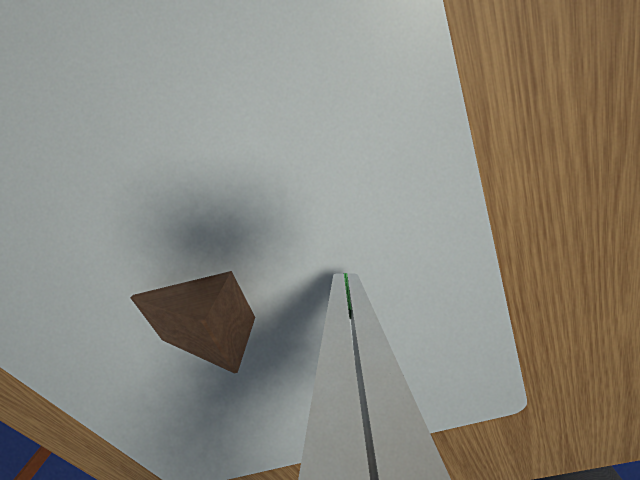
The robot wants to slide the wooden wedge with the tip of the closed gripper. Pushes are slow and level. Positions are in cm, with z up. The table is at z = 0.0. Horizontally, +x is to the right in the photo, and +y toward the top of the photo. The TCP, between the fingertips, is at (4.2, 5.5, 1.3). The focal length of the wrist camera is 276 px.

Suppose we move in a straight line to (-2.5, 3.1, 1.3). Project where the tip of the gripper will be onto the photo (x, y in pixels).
(226, 310)

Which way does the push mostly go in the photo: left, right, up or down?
left

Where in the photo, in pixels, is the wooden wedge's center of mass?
(200, 318)

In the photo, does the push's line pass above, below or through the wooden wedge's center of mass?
Through it

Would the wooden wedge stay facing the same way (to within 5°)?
Yes

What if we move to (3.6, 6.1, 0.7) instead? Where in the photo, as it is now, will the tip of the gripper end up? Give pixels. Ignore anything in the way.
(333, 260)

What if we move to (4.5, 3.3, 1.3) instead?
(347, 308)

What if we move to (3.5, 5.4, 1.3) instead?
(331, 278)
